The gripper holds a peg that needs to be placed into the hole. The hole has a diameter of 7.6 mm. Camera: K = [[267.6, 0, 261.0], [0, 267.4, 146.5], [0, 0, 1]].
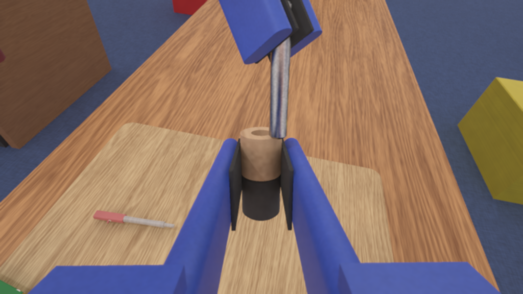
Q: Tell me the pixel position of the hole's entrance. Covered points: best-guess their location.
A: (261, 132)

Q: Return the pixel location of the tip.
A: (277, 137)

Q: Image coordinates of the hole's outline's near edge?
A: (260, 135)

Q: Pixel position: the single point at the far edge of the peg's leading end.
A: (277, 135)

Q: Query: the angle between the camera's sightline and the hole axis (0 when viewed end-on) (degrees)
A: 72

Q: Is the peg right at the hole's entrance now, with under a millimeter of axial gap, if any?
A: Yes

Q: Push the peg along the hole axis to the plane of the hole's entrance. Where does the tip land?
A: (277, 137)

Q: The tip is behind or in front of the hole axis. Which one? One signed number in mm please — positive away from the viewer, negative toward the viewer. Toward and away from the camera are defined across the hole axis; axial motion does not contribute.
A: -5.5

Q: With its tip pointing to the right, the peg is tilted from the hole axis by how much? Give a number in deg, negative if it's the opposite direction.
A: 0

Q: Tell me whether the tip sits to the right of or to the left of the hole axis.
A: Right

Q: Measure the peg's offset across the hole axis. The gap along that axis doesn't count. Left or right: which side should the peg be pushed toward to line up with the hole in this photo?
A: left
